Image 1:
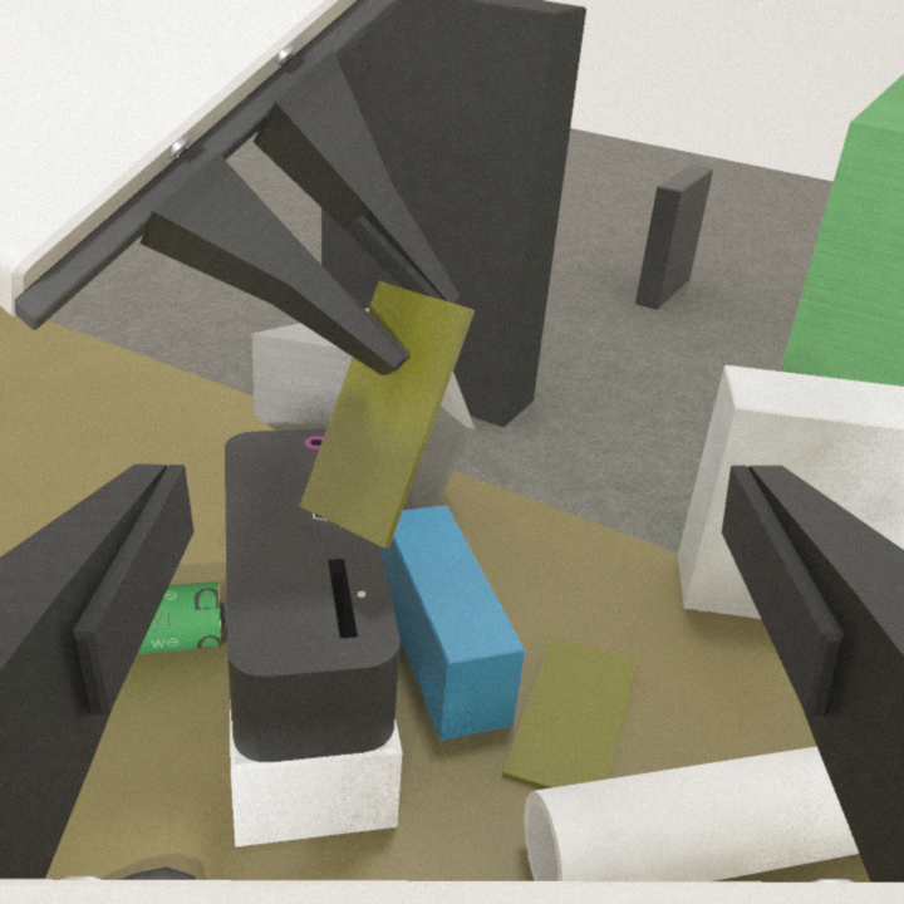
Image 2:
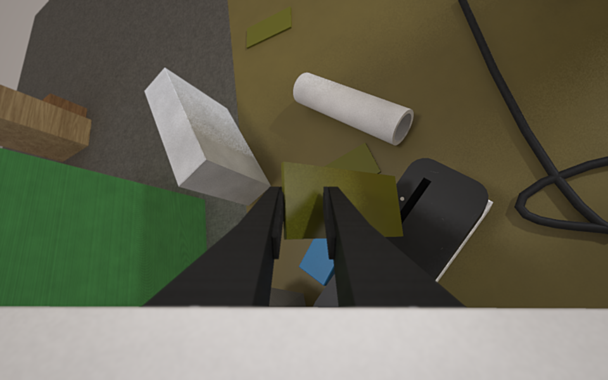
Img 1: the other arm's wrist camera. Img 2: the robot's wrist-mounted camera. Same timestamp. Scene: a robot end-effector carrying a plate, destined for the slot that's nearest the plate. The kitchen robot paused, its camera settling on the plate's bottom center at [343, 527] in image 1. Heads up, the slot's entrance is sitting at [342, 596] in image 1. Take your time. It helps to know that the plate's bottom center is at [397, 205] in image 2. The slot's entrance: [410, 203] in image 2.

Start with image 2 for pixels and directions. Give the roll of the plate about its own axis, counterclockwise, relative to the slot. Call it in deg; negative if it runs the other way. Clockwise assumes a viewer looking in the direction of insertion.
39

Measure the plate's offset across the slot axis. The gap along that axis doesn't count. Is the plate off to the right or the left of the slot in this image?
The left

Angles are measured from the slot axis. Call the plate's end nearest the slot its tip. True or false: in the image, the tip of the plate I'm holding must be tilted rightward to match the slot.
False

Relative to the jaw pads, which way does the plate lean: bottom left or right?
Right

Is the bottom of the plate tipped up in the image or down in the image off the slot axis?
Up

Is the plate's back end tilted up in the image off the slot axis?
No

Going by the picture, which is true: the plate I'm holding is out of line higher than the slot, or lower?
lower

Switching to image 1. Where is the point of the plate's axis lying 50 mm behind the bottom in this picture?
[409, 339]

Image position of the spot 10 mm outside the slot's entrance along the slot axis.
[342, 565]

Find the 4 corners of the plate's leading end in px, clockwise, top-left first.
[299, 506], [304, 507], [389, 548], [383, 548]

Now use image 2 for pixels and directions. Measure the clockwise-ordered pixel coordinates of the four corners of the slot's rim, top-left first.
[423, 177], [431, 181], [397, 230], [390, 225]

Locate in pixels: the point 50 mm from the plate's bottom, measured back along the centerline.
[309, 201]

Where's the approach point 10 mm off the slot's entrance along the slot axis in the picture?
[407, 200]

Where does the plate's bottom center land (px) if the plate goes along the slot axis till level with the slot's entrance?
[404, 211]

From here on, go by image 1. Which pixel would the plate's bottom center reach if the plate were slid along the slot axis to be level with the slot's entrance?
[341, 583]

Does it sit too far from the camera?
Yes.

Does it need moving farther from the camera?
No.
